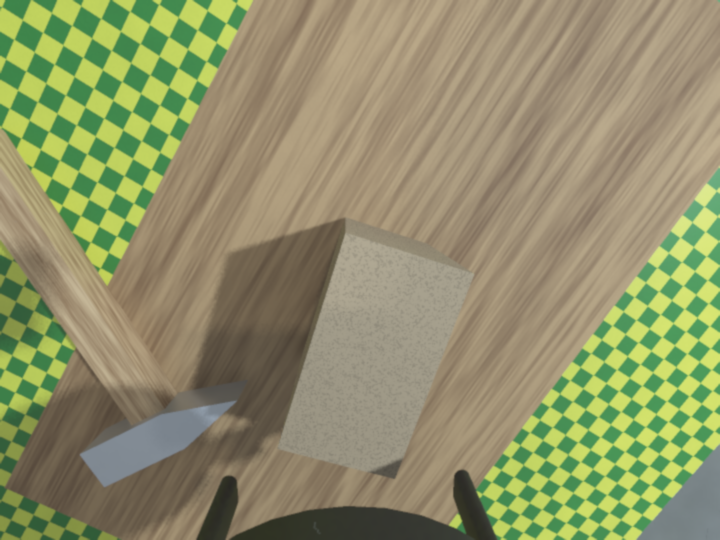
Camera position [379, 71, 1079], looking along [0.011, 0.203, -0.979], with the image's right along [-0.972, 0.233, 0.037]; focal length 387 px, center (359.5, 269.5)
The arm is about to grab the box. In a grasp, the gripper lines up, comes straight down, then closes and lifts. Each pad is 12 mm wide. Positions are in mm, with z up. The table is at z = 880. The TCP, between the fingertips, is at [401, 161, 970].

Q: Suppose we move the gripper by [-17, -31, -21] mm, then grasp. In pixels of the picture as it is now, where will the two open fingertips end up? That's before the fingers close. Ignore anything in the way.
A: [274, 360] and [466, 358]

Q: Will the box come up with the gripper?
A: Yes.
